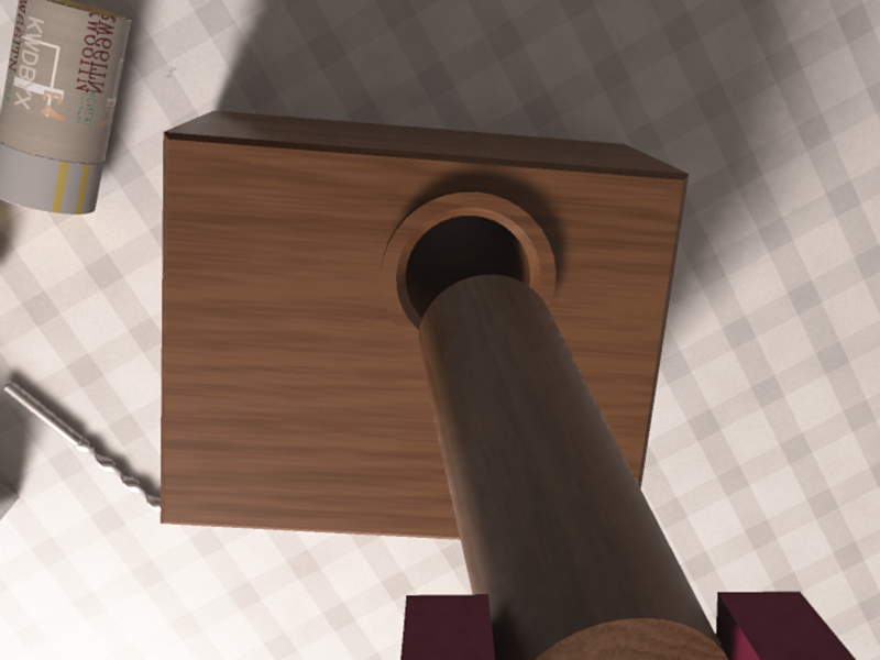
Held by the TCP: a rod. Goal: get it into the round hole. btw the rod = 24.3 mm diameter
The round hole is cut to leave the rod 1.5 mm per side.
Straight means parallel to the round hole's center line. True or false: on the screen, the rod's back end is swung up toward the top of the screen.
False
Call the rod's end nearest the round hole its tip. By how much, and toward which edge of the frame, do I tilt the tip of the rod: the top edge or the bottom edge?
9° toward the bottom edge
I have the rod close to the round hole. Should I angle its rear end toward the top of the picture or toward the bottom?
Top
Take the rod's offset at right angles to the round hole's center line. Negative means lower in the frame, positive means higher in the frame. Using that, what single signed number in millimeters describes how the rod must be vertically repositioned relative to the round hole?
+1.4 mm
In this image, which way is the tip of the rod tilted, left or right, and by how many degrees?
Left, 4 degrees
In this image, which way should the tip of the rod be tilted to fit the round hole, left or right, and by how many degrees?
Right, 4 degrees
